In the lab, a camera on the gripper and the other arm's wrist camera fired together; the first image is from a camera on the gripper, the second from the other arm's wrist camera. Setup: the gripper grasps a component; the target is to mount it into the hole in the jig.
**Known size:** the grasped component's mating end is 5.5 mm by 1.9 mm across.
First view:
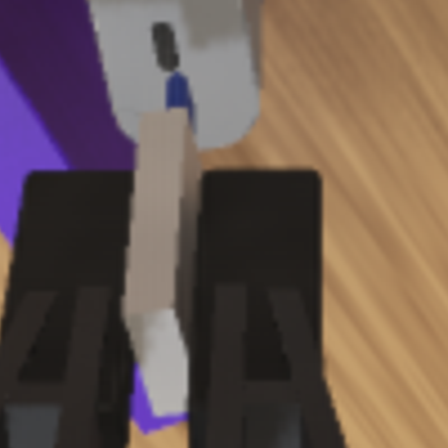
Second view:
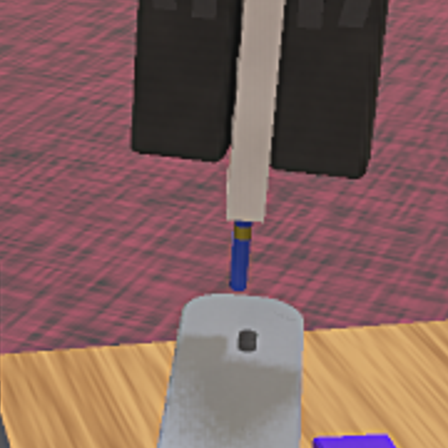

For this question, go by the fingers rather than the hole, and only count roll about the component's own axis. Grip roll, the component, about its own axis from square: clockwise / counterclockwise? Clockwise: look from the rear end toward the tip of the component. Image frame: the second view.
counterclockwise

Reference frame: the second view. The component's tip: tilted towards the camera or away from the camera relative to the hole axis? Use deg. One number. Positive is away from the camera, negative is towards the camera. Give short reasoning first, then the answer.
Tip at (237, 282)
30 mm back along its center line: (260, 20)
If it were straight, that would be at (260, 23)
The difference has a component of 2.7 px away from the camera
At about 2.56 px/mm, that's 2.7 / 2.56 = 1.1 mm
Its rear end leans asin(1.1 / 30) = 2° that way, so its tip points towards the camera
Answer: -2

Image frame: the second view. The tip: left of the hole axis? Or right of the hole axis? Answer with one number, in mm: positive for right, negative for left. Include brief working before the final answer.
Tip at (237, 282), hole at (247, 340)
Gap along the axis ≈ 6.8 mm
Pushed straight in, it lands at (233, 335)
Its miss has a component of 14.5 px left
Scale that way ≈ 8.83 px/mm
Offset = 14.5 / 8.83 = 1.6 mm
Answer: -1.6
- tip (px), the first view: (181, 94)
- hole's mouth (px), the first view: (165, 46)
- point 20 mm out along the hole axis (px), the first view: (154, 175)
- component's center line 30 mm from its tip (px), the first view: (166, 317)
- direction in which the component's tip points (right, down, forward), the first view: [-0.01, -0.65, 0.76]
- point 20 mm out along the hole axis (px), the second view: (262, 177)
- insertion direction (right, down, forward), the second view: [-0.01, 0.90, 0.43]
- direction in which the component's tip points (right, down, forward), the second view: [-0.02, 0.92, 0.40]
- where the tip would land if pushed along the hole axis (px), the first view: (184, 53)
